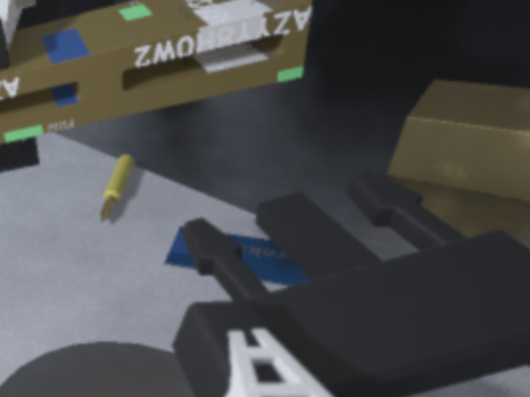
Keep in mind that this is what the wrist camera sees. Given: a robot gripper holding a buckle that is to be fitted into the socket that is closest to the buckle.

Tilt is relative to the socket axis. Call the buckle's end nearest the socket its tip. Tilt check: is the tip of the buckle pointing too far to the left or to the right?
left

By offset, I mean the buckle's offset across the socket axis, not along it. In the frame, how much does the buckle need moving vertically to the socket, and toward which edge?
5 mm, toward the top edge

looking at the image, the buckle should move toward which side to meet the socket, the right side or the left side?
the right side

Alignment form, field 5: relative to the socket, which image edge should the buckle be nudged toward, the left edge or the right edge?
Right edge

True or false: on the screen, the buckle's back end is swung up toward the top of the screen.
False

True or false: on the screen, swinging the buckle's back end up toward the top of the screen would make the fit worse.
False

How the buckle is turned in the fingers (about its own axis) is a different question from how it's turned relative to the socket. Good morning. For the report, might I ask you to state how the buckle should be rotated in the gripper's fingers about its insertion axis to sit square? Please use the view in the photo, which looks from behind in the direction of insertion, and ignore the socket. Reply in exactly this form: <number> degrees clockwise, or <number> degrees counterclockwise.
13 degrees clockwise

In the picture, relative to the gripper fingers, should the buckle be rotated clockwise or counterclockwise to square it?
It should be rotated clockwise.
